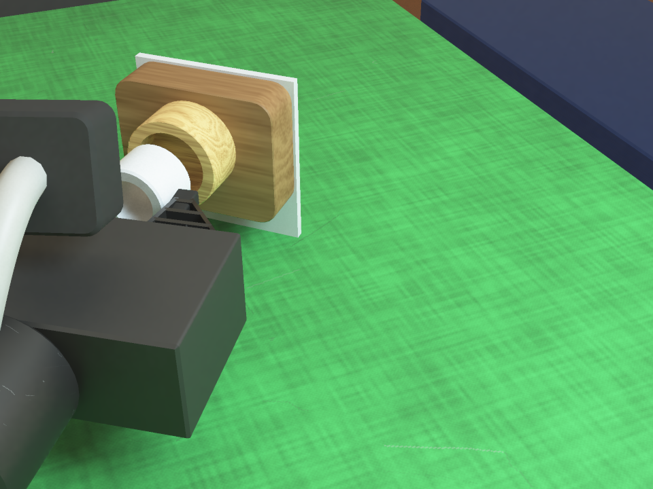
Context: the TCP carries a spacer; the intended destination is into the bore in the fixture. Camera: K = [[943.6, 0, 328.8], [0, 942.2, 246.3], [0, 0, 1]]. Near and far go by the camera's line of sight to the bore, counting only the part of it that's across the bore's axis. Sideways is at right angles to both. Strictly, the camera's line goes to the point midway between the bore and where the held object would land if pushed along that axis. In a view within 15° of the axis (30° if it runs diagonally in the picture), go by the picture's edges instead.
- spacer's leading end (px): (157, 177)
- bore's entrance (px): (170, 166)
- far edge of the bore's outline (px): (151, 184)
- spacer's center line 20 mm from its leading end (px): (133, 200)
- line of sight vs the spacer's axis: 44°
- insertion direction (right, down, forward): [0.36, -0.53, 0.76]
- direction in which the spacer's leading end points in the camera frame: [0.36, -0.53, 0.76]
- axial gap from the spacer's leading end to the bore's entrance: 10.9 mm
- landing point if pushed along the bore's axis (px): (170, 165)
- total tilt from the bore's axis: 0°
